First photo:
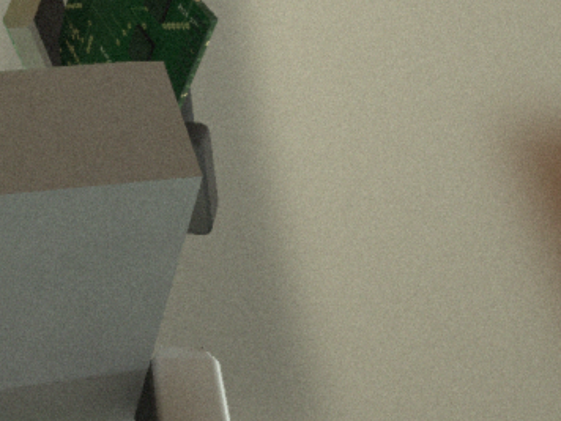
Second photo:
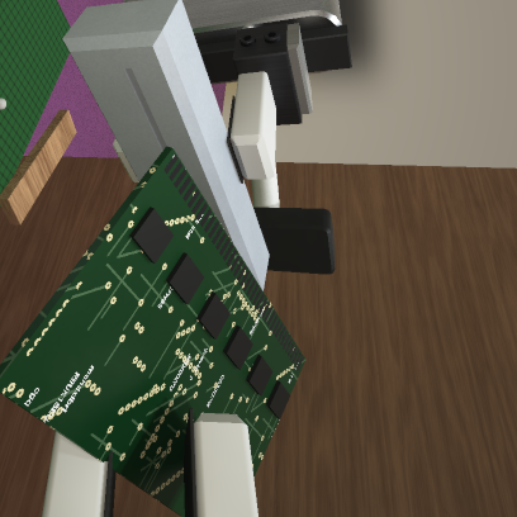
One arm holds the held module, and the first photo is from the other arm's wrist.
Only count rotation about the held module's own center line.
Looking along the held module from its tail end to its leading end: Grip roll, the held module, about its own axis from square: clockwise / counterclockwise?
Counterclockwise
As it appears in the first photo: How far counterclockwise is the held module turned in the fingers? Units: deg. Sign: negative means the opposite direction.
-33
